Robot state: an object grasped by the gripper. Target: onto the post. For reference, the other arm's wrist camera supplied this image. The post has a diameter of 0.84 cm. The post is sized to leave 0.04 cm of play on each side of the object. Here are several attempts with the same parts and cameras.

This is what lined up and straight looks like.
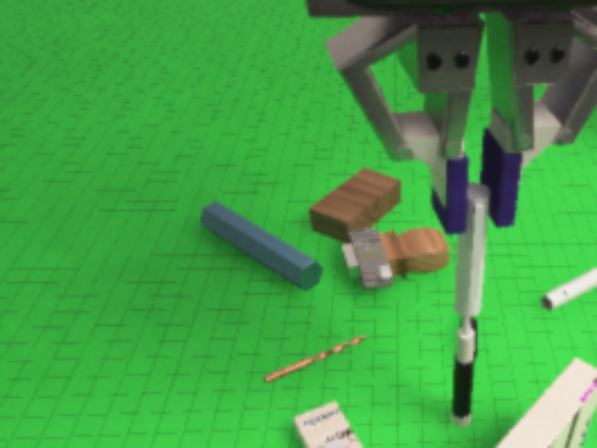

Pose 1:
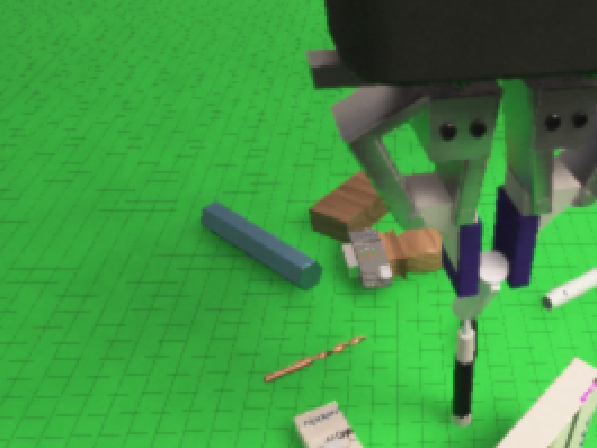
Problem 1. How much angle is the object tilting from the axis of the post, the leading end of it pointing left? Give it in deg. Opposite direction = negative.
+9
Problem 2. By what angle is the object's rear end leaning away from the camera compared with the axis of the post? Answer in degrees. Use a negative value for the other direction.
-34
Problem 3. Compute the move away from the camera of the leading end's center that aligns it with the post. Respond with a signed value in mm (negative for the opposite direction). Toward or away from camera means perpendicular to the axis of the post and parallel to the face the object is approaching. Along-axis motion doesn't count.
+0.4

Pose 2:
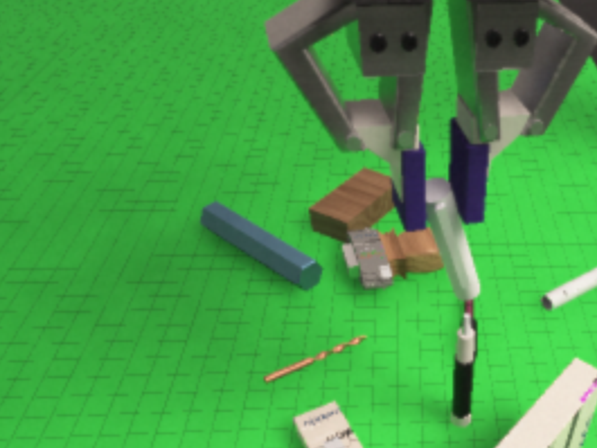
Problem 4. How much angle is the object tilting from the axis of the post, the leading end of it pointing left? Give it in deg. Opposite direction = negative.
-13
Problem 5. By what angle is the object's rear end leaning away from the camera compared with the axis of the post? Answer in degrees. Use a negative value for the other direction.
-14
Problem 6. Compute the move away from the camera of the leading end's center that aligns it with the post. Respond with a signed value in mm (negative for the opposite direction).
-1.2

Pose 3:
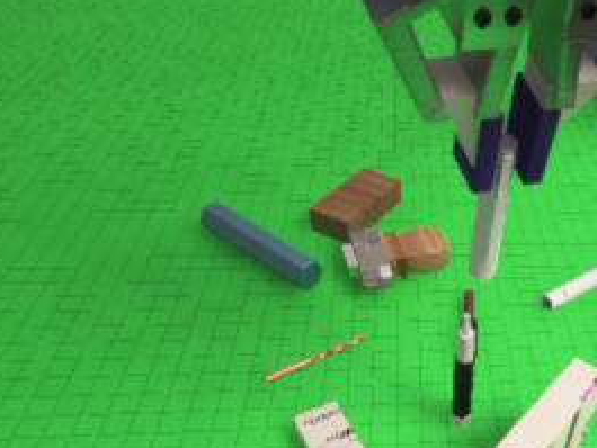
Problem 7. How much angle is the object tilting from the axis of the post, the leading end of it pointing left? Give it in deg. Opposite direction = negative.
+3
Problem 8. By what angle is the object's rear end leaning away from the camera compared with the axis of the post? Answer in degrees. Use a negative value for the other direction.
-1
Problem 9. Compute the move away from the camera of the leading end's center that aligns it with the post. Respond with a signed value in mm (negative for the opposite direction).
-1.2

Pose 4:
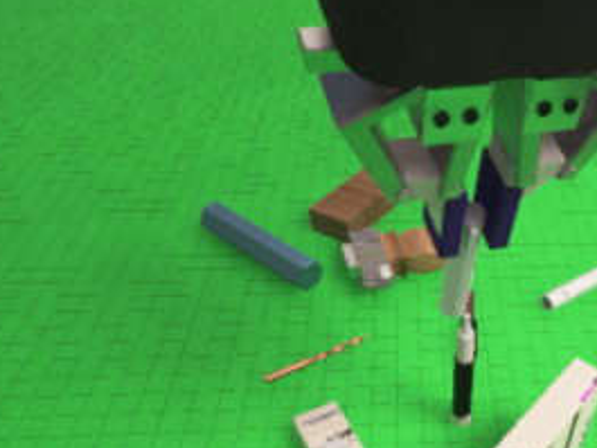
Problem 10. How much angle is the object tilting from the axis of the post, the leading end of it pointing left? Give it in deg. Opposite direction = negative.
+5
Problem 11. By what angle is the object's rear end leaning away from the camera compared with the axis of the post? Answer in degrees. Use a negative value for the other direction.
-13
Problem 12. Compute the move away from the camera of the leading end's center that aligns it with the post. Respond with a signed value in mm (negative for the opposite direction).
+0.6

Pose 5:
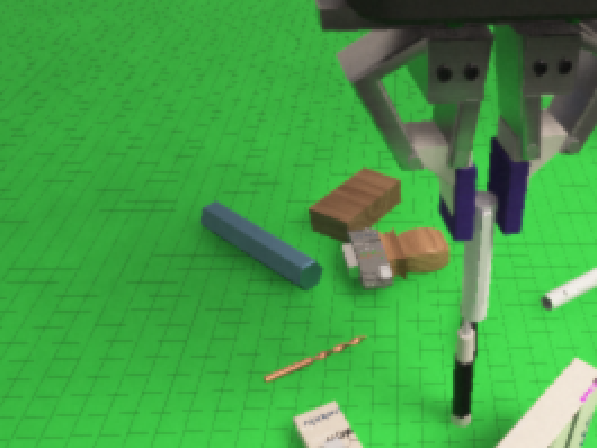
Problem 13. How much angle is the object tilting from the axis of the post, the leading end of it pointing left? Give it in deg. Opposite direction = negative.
0
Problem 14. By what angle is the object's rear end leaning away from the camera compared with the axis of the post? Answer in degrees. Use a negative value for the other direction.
0
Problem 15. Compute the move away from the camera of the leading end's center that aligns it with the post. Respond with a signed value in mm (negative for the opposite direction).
-0.2
